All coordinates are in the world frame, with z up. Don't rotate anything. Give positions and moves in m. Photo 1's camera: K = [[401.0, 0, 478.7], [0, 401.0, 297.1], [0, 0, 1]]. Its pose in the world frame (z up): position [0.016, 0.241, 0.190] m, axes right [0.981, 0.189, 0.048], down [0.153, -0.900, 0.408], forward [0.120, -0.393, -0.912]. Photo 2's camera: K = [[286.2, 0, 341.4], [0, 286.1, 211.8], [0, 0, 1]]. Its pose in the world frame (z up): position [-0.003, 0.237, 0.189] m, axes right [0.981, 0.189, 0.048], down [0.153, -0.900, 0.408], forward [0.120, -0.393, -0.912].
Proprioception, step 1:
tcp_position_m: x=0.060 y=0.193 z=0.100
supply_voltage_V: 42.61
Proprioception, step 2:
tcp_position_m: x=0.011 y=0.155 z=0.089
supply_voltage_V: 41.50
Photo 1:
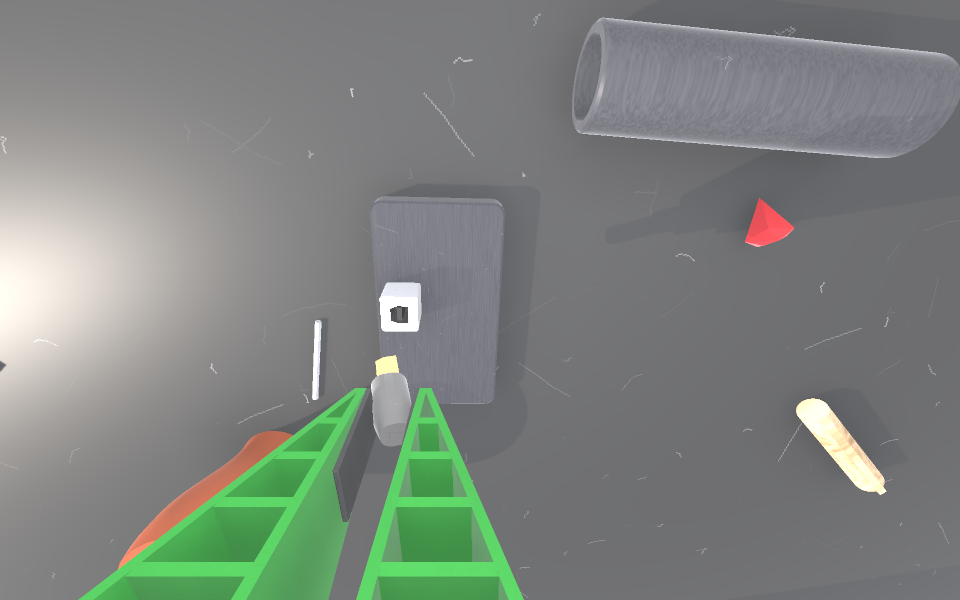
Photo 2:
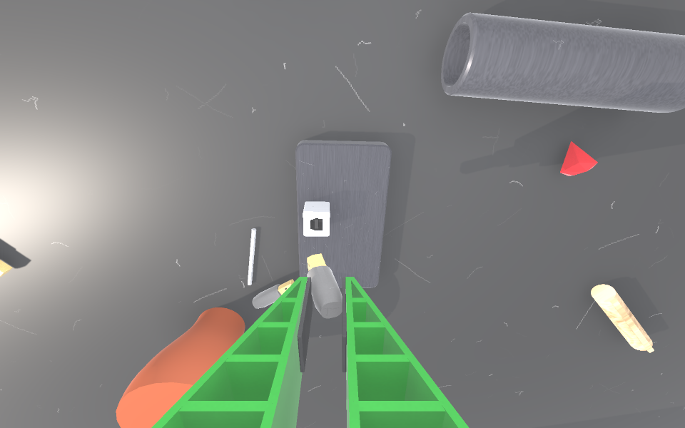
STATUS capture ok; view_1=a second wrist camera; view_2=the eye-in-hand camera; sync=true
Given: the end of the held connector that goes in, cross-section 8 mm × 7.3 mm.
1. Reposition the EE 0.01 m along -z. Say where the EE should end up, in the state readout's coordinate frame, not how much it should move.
x=0.011 y=0.155 z=0.079
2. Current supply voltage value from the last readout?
41.50 V
